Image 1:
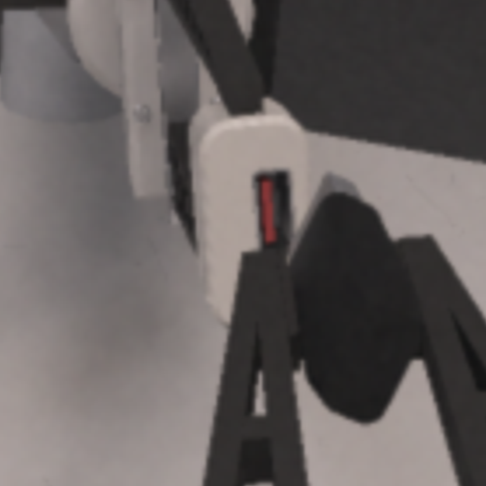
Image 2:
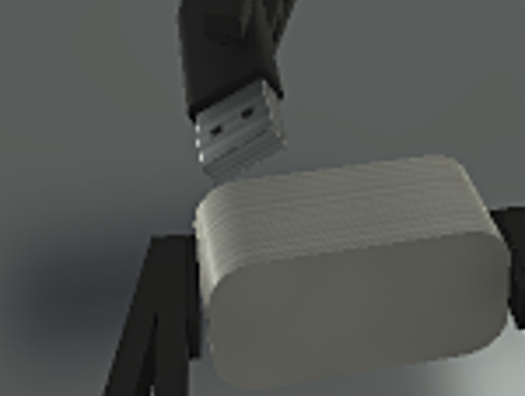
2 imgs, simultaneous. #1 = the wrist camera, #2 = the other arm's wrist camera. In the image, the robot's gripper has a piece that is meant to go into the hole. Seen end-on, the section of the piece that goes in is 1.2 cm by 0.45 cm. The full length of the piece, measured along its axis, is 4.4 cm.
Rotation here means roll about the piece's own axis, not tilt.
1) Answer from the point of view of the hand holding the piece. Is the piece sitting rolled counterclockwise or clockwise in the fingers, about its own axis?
Clockwise
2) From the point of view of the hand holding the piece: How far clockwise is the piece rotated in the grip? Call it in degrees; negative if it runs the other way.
30
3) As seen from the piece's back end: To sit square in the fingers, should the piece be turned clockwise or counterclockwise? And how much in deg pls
30 deg counterclockwise
